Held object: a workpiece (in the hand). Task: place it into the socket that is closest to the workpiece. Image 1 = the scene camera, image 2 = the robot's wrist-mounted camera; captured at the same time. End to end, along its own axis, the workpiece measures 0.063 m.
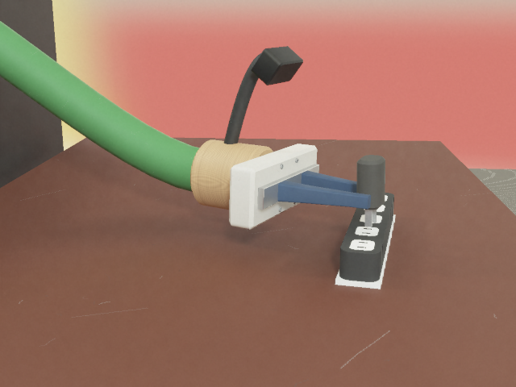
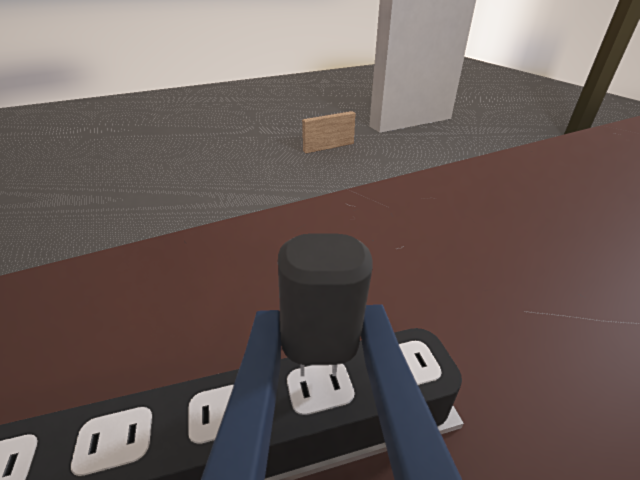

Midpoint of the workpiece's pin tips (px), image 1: [370, 224]
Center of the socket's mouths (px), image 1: [366, 230]
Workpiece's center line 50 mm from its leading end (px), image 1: [371, 172]
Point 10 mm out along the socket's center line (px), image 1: [367, 220]
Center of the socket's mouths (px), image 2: [320, 385]
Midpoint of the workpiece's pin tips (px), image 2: [318, 369]
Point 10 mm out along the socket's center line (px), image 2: [320, 371]
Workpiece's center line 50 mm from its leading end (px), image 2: [323, 281]
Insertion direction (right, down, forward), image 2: [0.00, 0.80, 0.60]
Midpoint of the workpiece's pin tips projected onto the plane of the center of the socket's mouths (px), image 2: [318, 378]
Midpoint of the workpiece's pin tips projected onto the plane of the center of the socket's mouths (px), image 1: [370, 231]
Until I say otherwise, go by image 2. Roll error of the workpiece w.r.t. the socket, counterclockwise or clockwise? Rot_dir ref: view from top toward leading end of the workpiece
Clockwise
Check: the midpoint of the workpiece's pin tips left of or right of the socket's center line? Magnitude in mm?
Left, 0.8 mm
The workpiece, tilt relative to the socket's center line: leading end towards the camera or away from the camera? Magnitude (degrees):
Away, 1°
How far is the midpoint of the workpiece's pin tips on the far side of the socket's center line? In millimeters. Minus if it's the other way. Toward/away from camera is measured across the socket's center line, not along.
3.0
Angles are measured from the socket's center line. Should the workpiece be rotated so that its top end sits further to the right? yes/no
no
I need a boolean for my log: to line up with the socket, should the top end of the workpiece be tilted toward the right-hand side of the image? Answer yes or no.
no
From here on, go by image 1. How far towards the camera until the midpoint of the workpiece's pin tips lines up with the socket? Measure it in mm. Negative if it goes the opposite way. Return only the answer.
-0.3
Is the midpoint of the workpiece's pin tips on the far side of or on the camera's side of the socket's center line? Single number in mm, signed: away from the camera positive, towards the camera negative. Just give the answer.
-0.3
